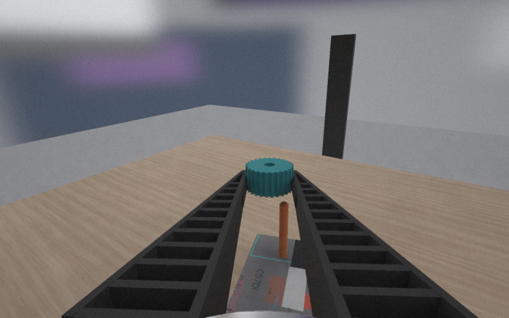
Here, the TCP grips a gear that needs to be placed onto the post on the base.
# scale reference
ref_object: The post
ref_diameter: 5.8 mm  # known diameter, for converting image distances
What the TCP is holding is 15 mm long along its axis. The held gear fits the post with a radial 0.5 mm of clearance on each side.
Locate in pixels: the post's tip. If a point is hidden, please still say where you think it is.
(284, 202)
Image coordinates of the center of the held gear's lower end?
(269, 187)
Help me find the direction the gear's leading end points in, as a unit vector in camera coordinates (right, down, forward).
[0.01, 0.95, 0.30]
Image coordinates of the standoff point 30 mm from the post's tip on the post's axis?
(285, 158)
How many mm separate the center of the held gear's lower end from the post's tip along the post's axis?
9.8 mm
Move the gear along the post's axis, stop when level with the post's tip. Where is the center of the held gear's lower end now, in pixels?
(269, 201)
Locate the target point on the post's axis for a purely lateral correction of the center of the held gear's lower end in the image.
(284, 188)
